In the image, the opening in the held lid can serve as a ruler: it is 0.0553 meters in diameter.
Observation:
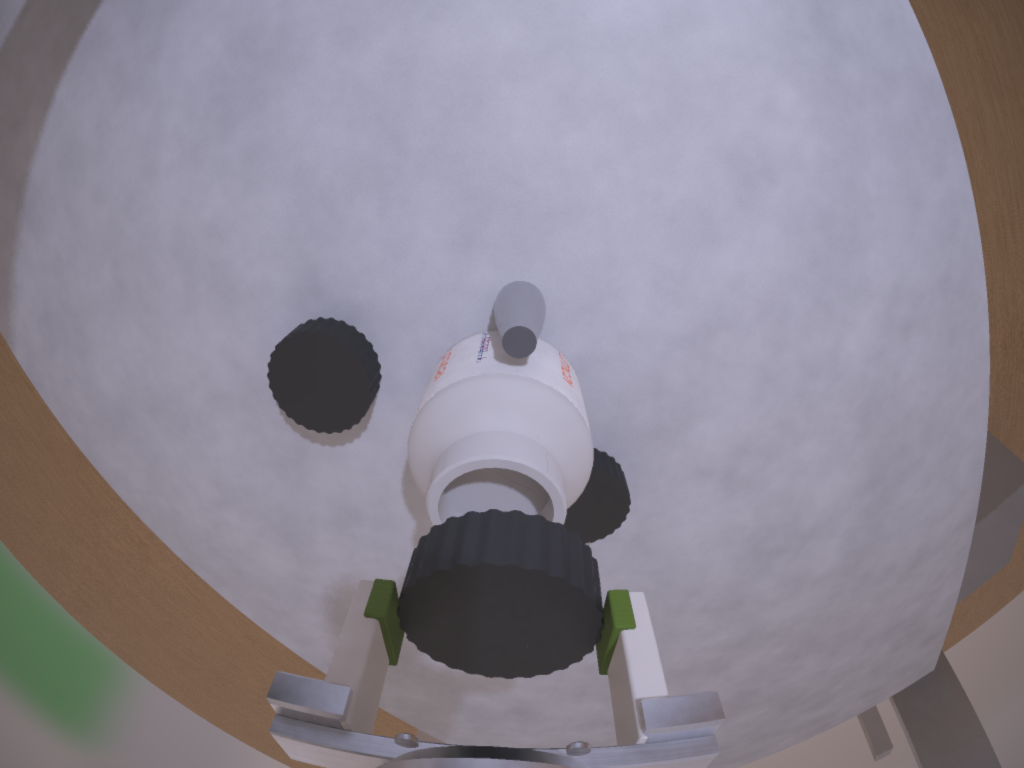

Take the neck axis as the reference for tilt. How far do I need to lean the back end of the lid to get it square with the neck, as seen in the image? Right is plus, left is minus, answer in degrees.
2°
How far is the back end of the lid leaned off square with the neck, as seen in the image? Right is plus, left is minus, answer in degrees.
-2°
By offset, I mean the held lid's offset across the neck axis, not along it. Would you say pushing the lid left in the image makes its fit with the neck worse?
No
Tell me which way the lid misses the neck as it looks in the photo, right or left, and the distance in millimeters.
Right, 4.3 millimeters
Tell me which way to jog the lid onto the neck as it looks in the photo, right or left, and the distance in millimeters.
Left, 4.3 millimeters
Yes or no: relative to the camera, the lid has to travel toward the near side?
No
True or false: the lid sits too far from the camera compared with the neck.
False
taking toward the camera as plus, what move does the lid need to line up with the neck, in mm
-4.5 mm
